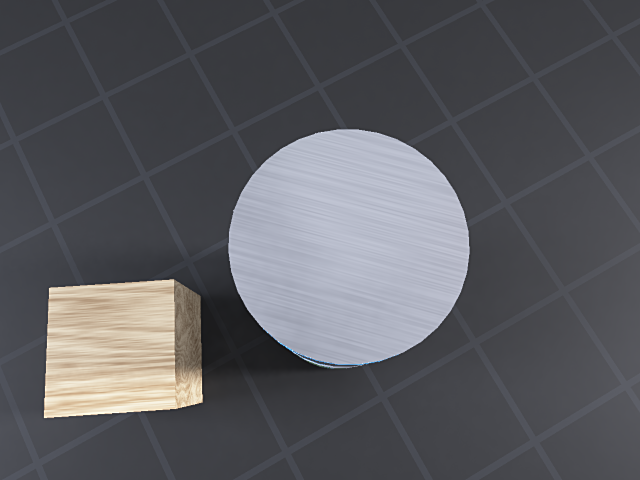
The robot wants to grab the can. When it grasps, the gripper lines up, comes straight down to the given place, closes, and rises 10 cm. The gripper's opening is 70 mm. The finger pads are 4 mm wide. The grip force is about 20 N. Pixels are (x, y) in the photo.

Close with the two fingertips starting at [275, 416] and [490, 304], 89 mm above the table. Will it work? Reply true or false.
false
